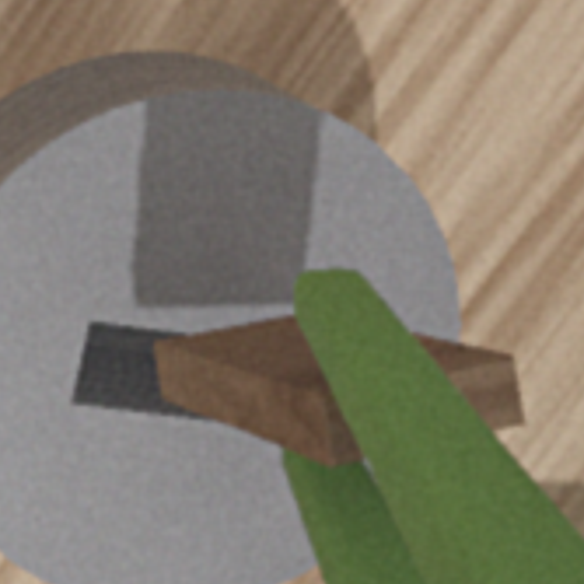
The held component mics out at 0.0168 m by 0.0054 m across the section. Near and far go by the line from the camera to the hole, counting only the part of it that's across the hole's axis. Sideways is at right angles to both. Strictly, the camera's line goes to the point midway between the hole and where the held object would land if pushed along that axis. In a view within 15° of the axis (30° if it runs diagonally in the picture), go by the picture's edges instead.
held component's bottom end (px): (238, 353)
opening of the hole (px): (177, 374)
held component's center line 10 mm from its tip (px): (296, 371)
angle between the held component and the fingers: 32.4 deg
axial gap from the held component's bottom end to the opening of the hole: 0.49 cm
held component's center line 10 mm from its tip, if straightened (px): (286, 401)
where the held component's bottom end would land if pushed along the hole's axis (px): (217, 332)
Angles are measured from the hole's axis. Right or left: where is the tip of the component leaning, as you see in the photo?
left
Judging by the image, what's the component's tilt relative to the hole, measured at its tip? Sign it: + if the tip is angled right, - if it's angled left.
-14.4°
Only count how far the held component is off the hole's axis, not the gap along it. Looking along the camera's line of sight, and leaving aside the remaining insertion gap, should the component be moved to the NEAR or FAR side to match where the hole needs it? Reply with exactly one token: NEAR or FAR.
FAR
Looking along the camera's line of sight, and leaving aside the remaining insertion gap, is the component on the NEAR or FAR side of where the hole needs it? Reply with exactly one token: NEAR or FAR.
NEAR
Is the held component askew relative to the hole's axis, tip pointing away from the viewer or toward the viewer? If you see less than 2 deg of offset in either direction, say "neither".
away
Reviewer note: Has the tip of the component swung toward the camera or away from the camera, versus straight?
The tip has swung 7.6° away from the camera.
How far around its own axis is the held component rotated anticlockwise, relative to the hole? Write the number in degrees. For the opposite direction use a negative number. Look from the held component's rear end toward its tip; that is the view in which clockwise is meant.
16.3
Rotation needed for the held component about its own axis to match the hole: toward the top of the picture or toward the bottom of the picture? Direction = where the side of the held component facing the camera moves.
up
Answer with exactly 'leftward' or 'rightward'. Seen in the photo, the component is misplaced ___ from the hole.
rightward
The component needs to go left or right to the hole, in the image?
Left
